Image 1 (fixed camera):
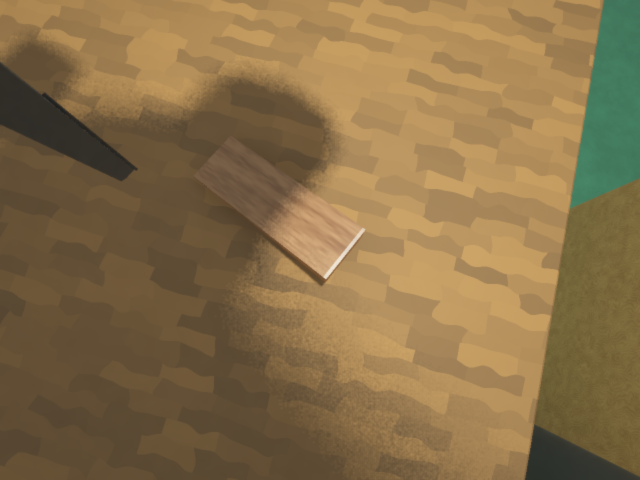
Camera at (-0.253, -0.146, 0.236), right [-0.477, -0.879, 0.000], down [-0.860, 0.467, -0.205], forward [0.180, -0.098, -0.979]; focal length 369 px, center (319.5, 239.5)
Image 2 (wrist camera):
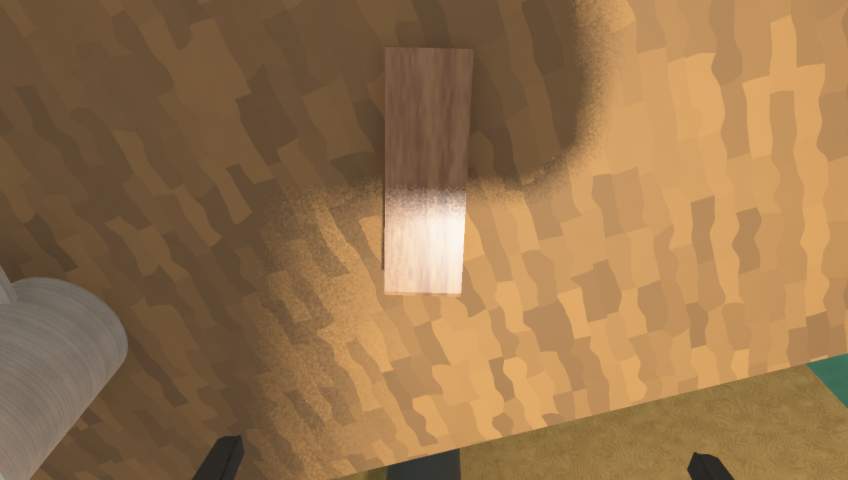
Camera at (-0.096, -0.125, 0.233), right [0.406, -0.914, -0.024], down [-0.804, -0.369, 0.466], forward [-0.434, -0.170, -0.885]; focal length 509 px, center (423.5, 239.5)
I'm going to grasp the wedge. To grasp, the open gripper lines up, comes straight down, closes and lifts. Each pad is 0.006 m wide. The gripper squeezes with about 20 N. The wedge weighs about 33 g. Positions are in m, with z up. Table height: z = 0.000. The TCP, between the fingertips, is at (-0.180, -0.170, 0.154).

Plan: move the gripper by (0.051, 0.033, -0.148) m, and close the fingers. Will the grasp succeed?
No.

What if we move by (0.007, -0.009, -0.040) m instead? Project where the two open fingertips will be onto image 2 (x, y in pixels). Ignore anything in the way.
(326, 326) and (671, 338)

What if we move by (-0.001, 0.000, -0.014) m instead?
(262, 397) and (663, 412)

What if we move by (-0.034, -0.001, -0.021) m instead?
(240, 457) and (584, 471)
